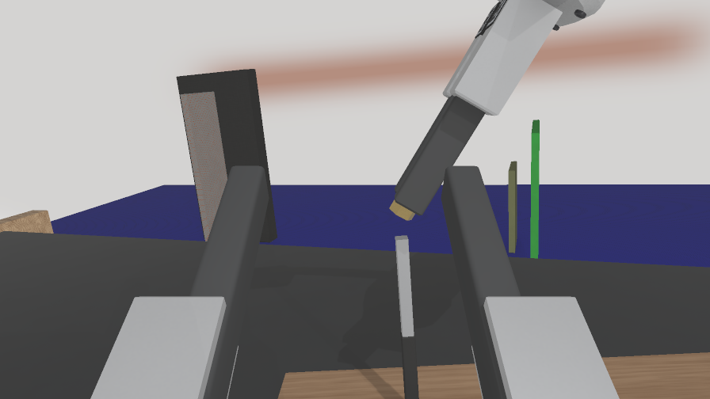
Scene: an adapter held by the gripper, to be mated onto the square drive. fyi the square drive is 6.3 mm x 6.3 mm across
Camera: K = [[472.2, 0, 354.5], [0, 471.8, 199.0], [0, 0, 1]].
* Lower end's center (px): x=400, y=214
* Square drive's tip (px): x=401, y=237
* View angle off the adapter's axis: 79 degrees
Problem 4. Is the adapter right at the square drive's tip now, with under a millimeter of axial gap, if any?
No
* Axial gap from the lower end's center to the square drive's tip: 12.6 mm
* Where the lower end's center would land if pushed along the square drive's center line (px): x=401, y=237
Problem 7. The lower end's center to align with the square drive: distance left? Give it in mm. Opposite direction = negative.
0.0
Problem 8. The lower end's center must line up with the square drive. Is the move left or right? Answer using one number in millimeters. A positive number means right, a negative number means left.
0.0
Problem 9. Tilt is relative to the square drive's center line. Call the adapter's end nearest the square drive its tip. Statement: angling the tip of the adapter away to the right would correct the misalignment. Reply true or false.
true
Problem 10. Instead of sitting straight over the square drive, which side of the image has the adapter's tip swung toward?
Left
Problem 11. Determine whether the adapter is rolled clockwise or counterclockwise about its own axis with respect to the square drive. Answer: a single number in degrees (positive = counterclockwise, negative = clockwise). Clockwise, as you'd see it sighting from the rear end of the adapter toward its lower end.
-28
